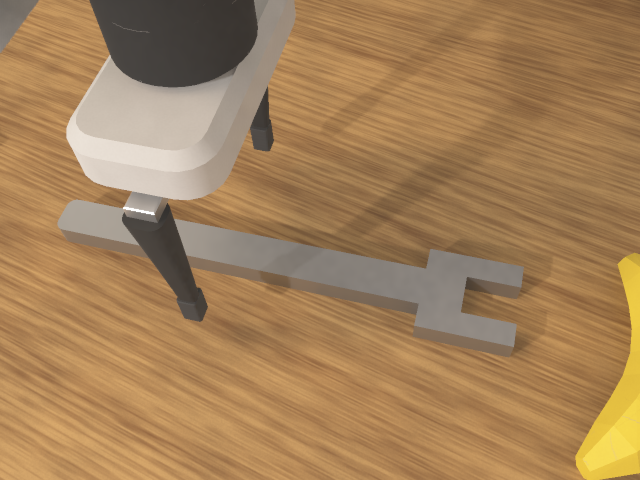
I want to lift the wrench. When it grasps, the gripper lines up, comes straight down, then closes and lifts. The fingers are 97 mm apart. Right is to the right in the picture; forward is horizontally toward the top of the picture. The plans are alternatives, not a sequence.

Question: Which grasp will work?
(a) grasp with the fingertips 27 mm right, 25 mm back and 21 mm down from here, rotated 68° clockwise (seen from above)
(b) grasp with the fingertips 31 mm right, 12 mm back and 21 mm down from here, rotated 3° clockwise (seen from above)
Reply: (b)
